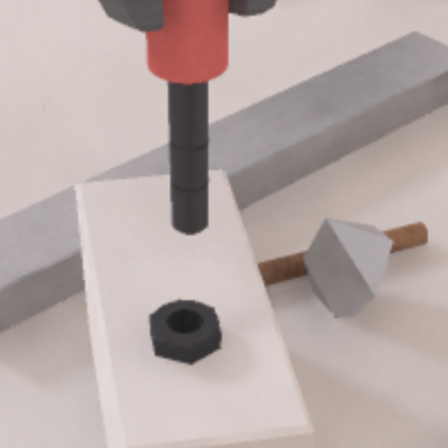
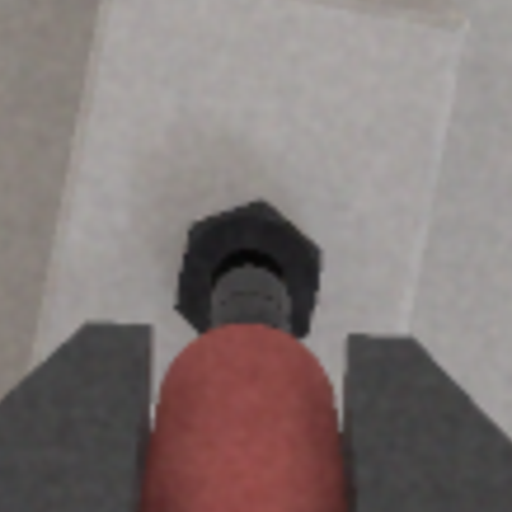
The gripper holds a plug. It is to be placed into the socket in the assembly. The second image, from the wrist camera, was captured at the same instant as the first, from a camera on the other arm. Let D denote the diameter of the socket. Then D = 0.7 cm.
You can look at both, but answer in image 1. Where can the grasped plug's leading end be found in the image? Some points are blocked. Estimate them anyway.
(190, 227)
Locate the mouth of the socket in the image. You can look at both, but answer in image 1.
(184, 321)
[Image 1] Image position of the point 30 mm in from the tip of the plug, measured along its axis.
(187, 63)
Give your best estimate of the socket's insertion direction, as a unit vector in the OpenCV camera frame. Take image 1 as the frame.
[-0.01, 0.71, 0.70]
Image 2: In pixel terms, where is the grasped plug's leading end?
(250, 302)
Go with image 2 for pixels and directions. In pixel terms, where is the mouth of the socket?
(248, 286)
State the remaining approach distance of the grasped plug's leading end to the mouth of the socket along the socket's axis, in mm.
24.7 mm
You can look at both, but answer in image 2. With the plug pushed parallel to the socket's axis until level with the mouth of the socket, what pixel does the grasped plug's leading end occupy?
(252, 235)
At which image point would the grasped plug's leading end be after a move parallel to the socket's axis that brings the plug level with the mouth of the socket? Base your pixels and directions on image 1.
(191, 337)
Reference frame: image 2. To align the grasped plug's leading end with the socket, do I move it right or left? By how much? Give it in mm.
left, 0.4 mm
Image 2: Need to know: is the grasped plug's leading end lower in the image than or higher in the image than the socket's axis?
higher
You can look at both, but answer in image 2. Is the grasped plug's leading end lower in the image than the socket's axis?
no
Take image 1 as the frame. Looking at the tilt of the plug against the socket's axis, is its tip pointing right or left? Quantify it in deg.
0.0°
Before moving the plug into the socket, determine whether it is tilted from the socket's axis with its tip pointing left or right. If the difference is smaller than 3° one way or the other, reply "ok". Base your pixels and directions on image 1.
ok
